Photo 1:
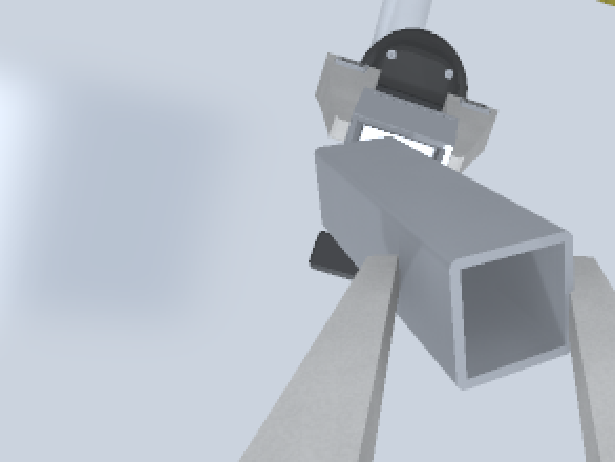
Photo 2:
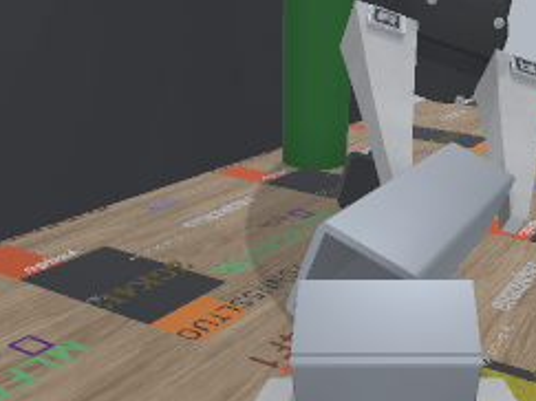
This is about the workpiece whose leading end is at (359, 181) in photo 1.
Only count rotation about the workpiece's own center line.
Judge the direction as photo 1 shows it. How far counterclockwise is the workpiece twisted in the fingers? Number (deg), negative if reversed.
+4

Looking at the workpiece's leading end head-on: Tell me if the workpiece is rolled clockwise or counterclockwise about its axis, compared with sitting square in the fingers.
Clockwise
